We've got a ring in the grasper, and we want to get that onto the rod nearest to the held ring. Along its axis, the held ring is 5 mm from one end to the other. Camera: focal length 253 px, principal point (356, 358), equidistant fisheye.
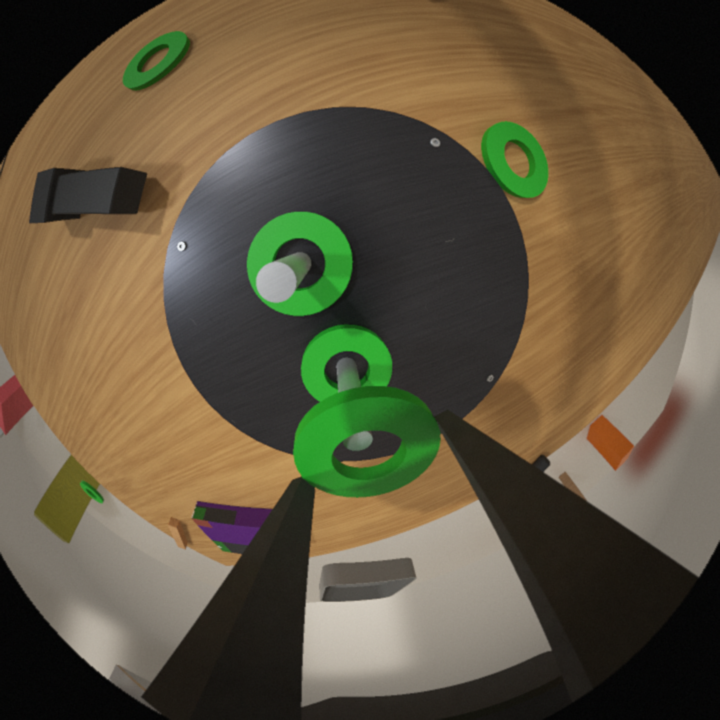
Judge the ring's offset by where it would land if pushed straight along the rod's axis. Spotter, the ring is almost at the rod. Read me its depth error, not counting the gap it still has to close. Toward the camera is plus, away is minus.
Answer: +2 mm
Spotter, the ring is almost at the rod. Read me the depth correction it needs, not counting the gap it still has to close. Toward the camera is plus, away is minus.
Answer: -2 mm
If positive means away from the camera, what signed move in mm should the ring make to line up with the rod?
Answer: +2 mm
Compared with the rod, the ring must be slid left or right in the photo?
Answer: Left
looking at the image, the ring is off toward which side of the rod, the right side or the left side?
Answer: the right side
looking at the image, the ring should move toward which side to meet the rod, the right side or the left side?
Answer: the left side
